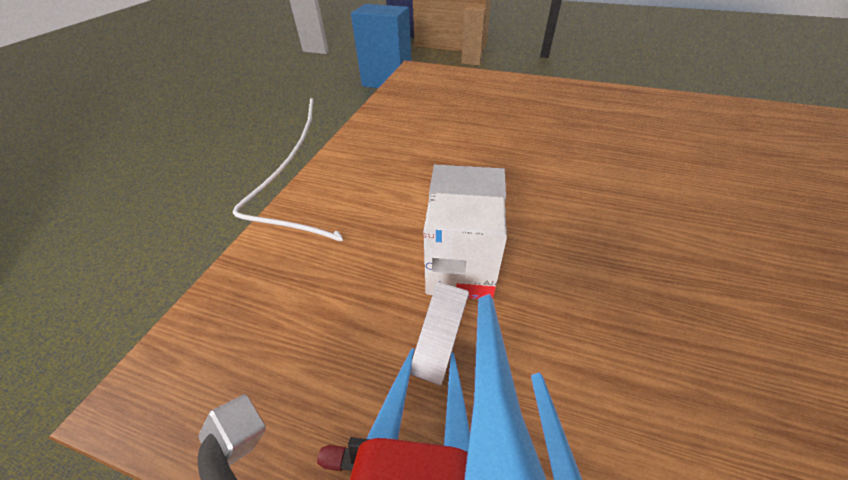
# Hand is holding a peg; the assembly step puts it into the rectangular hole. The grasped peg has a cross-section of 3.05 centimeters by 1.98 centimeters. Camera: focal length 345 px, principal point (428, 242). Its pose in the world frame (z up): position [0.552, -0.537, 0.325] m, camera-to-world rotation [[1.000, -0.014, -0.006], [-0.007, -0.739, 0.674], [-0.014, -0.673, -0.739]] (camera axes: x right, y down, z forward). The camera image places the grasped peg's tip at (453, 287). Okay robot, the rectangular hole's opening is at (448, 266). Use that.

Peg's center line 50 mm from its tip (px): (437, 339)
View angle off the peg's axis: 86°
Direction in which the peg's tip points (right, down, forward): [0.30, -0.94, 0.16]
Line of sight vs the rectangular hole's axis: 52°
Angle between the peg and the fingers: 50°
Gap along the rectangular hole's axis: 23 mm
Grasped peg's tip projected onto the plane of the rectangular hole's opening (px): (454, 267)

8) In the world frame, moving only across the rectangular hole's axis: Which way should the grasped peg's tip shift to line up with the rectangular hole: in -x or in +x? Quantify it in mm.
-x, 6 mm

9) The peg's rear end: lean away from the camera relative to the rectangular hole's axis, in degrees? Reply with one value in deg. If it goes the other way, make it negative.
31

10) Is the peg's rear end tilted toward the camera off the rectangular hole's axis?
No

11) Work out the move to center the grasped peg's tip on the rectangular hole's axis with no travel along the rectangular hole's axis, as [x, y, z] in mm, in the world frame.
[-5.9, 0.7, 1.8]

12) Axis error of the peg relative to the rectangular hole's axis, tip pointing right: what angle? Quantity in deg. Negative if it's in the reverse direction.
12

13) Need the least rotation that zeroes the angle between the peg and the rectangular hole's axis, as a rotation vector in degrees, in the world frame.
[-31, 4, 13]

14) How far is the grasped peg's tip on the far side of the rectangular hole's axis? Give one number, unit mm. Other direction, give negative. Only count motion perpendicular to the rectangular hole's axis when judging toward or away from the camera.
2

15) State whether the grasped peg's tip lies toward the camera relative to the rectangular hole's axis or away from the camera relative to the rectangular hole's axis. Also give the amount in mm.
Away, 2 mm

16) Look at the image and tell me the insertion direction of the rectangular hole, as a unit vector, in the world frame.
[0.12, 0.99, 0.00]
